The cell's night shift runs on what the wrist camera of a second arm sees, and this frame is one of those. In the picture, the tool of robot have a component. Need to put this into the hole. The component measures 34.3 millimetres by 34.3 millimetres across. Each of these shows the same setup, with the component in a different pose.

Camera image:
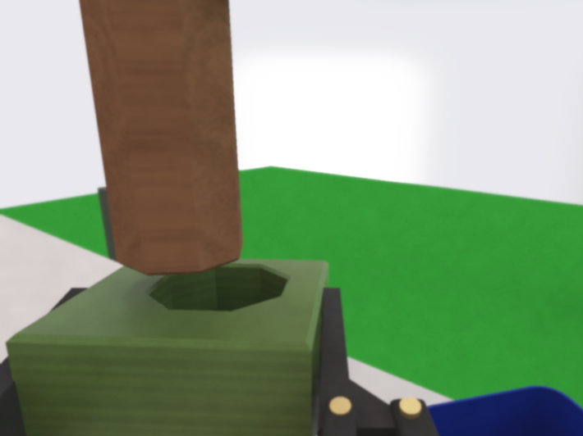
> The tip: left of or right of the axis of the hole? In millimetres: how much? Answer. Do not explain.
10.3 mm left
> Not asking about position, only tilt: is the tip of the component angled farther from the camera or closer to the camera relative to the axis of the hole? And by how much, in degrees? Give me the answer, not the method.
2° farther
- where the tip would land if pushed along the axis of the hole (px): (186, 283)
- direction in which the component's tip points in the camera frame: [-0.01, 0.95, 0.30]
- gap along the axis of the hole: 8.9 mm

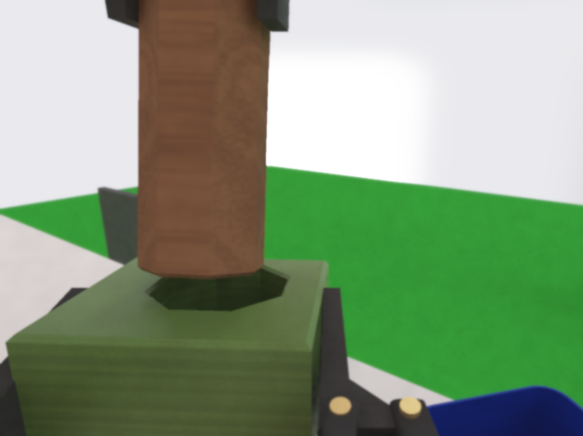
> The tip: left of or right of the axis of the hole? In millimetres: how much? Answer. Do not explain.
5.1 mm left
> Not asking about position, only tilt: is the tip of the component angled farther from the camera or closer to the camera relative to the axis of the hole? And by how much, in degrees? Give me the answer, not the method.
9° closer
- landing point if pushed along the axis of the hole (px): (204, 283)
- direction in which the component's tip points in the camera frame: [-0.04, 1.00, 0.09]
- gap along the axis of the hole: 4.5 mm

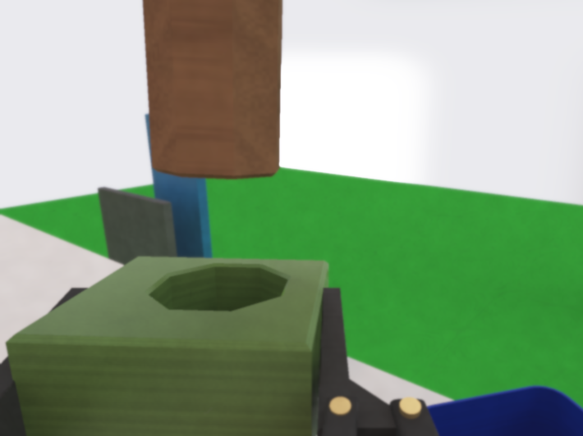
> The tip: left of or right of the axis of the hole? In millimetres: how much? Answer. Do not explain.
1.4 mm right
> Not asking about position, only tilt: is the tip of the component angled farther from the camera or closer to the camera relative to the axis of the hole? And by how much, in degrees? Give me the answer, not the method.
1° farther
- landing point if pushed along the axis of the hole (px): (225, 280)
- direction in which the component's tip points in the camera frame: [-0.05, 0.96, 0.27]
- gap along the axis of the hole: 34.2 mm

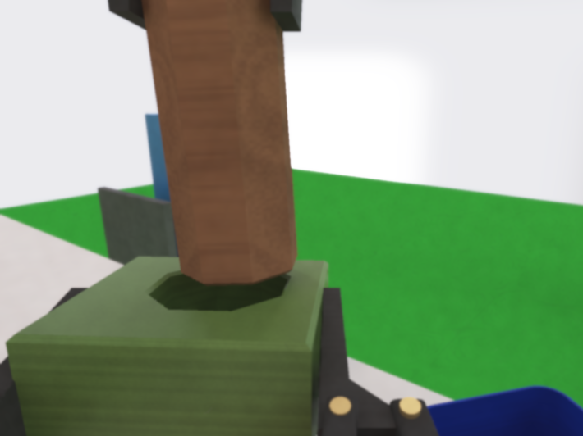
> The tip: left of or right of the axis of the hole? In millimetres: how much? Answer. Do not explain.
6.6 mm right
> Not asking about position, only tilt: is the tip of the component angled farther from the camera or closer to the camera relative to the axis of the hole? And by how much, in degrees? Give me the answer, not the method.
1° farther
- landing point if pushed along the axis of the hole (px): (242, 277)
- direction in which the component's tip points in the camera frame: [0.04, 0.96, 0.29]
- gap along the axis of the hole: 3.5 mm

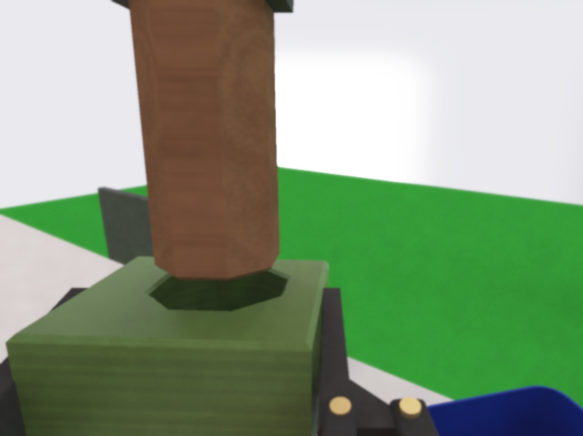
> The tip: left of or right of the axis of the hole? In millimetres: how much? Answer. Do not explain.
0.0 mm
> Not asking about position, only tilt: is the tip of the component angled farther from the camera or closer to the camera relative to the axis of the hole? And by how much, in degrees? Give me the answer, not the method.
0°
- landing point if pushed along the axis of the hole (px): (221, 283)
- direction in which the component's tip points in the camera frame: [-0.01, 0.96, 0.26]
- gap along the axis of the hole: 6.9 mm

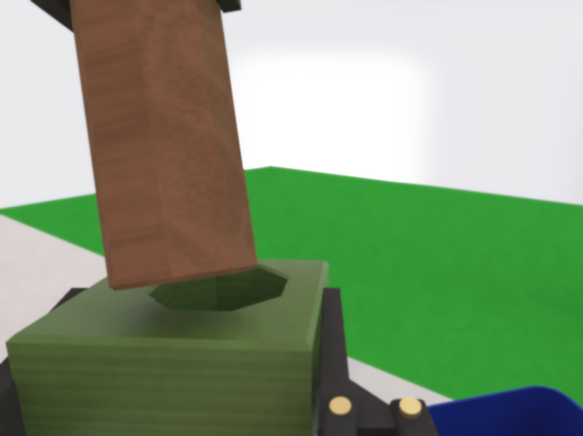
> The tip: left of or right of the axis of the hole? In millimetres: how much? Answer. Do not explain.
9.5 mm left
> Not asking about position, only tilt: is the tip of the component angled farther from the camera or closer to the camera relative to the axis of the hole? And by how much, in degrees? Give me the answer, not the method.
18° closer
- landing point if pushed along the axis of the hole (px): (188, 312)
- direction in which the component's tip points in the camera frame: [0.15, 0.99, -0.02]
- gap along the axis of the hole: 9.1 mm

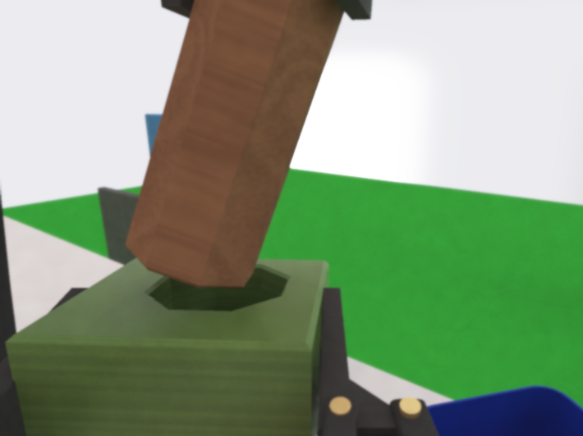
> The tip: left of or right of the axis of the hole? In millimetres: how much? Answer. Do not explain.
8.1 mm left
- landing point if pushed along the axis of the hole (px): (193, 289)
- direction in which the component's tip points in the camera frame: [-0.35, 0.91, 0.20]
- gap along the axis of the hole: 8.2 mm

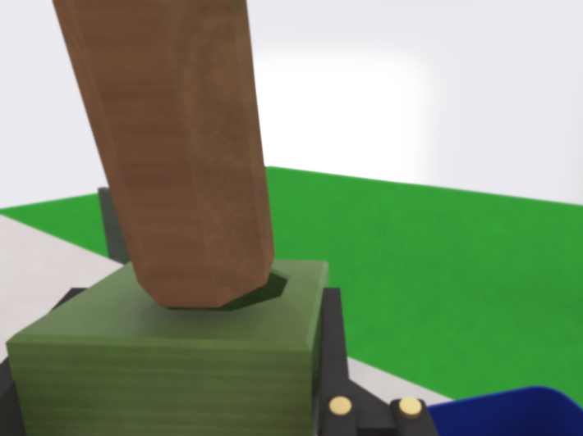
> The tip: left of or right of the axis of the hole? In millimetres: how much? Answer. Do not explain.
3.0 mm left
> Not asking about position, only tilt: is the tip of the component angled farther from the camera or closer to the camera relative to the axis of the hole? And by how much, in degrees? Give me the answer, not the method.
14° farther
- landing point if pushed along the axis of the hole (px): (211, 299)
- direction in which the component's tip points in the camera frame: [0.03, 0.86, 0.51]
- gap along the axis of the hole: 8.3 mm
